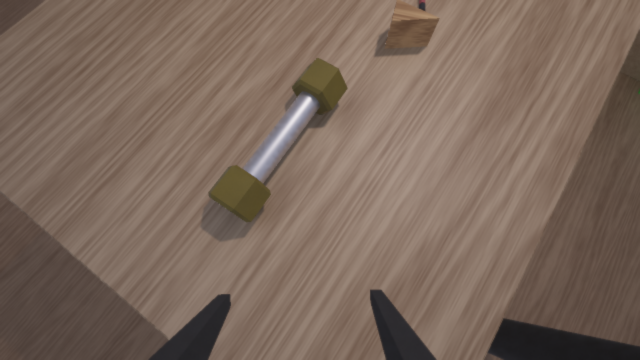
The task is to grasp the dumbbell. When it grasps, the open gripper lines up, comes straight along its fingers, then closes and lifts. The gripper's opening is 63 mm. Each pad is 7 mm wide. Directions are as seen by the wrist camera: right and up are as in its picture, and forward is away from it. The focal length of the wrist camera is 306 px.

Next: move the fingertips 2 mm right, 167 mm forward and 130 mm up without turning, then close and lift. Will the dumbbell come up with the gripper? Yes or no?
No

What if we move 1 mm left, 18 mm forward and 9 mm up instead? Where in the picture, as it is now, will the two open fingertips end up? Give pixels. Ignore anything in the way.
(238, 268) and (361, 265)

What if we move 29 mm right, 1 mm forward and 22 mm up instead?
(294, 250) and (432, 246)

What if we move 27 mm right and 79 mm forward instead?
(300, 255) and (389, 253)

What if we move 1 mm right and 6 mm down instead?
(231, 312) and (371, 308)

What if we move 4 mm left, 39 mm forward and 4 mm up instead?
(243, 266) and (352, 263)

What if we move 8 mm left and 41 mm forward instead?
(237, 272) and (344, 268)

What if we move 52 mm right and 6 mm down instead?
(345, 312) and (484, 308)

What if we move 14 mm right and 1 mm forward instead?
(261, 298) and (399, 294)
